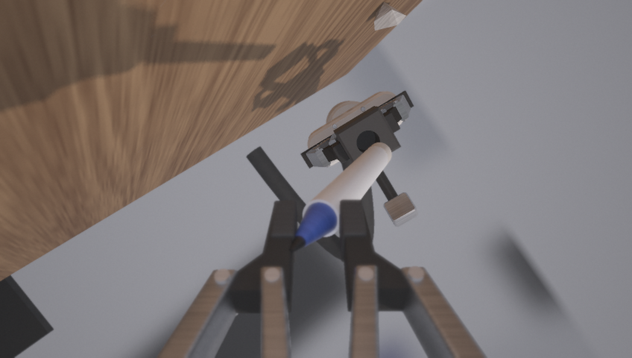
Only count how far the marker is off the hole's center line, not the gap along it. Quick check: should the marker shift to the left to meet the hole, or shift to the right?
It should shift to the left.

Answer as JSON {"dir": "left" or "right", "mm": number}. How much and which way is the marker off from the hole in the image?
{"dir": "right", "mm": 1}

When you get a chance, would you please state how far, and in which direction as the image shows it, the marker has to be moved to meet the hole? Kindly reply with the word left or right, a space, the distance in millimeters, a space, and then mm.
left 1 mm

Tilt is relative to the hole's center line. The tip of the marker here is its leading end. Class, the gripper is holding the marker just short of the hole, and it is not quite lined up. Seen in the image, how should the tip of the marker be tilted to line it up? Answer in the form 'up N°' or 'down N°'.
down 5°

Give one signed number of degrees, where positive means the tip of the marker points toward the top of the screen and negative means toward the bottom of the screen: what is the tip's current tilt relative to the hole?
5

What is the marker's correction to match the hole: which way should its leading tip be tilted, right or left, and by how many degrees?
Left, 21 degrees

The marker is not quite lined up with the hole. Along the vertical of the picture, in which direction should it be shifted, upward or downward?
Upward
